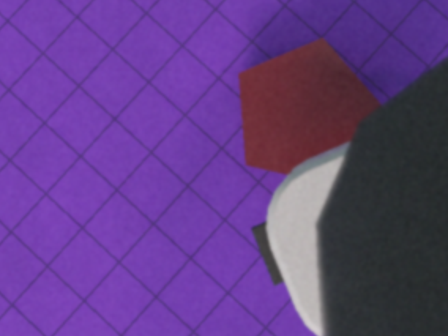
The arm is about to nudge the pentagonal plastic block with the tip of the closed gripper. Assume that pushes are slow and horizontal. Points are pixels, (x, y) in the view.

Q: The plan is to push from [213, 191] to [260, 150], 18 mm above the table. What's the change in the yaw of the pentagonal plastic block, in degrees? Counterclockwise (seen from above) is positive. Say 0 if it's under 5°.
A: 0
